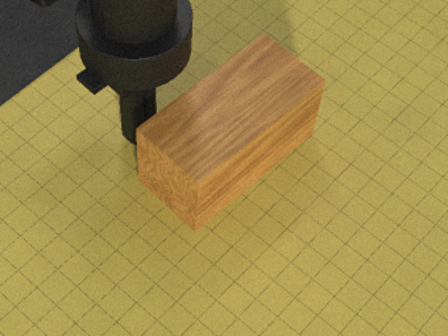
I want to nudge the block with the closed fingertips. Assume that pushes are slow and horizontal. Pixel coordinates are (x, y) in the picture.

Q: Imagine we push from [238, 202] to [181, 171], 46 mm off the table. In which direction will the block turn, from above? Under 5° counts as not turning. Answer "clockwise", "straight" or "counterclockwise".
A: clockwise

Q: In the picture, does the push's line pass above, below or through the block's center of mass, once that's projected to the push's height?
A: Below it

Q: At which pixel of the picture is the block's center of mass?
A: [230, 131]

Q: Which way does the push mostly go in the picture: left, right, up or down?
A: left
